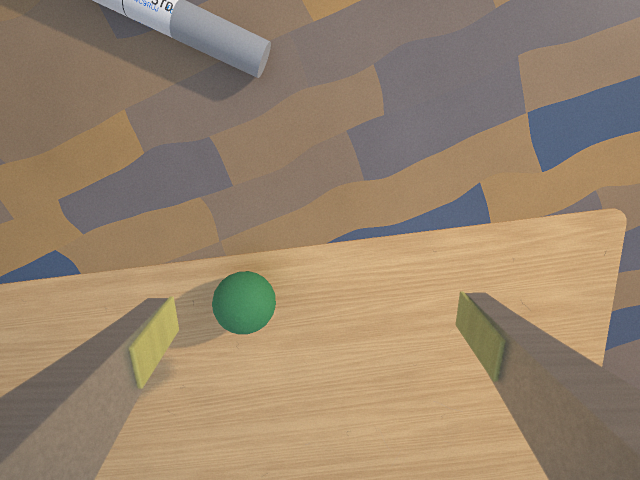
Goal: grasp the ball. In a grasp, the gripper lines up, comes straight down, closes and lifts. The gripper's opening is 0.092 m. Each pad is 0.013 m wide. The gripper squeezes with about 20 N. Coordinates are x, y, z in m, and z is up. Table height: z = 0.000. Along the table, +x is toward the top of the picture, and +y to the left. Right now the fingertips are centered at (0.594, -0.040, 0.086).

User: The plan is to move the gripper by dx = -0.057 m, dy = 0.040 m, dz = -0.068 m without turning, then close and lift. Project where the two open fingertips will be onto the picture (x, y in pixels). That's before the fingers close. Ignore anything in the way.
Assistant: (163, 338) and (328, 335)

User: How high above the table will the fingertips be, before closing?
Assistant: 0.018 m

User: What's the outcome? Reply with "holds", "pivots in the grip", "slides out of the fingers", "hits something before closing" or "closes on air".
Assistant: slides out of the fingers

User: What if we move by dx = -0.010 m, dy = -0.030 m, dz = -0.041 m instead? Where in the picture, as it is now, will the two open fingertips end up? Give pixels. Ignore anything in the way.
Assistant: (281, 283) and (485, 280)
